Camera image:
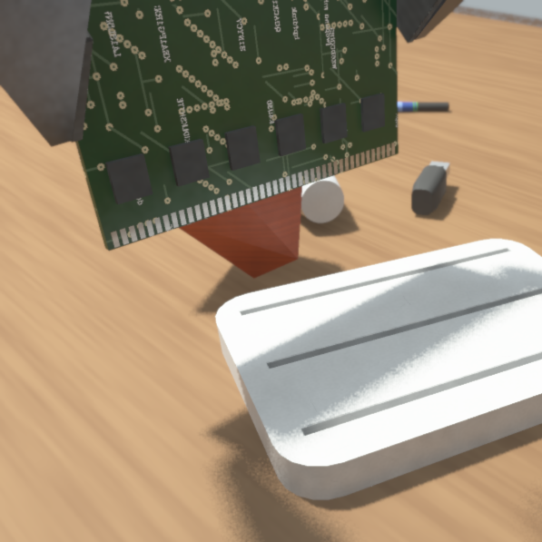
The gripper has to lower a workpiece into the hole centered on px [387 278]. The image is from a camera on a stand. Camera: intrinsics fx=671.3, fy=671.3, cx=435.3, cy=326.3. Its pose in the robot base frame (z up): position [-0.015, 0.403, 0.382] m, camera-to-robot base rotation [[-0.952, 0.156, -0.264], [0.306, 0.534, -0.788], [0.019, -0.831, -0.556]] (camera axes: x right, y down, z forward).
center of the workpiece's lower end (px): x=274, y=194
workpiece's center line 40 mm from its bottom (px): x=254, y=27
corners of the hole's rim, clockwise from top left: x=243, y=309, x=504, y=248, x=509, y=251, x=246, y=314
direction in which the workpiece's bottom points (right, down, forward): [-0.02, 0.83, 0.56]
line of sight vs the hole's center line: 60 deg
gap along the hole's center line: 32.8 mm
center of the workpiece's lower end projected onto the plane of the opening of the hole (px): x=287, y=302
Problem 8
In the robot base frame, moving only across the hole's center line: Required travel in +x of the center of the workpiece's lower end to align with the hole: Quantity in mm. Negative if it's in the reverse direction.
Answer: -30.6
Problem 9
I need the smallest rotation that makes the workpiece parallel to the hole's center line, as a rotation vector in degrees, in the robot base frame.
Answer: [0, 0, 0]
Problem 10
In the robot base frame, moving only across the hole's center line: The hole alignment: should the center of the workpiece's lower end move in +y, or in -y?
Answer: -y
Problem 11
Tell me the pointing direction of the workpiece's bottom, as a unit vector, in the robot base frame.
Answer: [0.00, 0.00, -1.00]
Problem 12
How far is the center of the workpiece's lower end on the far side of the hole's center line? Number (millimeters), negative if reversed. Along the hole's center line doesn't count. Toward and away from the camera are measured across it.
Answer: -10.5
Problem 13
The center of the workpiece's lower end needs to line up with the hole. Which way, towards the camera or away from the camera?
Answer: away
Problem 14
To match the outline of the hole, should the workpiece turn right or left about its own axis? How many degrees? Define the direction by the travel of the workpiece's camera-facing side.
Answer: left, 19 deg
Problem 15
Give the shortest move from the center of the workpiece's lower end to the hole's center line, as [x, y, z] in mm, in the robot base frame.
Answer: [-30.6, -5.8, 0.0]
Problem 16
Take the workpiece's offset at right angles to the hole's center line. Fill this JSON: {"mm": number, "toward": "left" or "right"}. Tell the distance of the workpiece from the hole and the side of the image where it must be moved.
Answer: {"mm": 29.3, "toward": "right"}
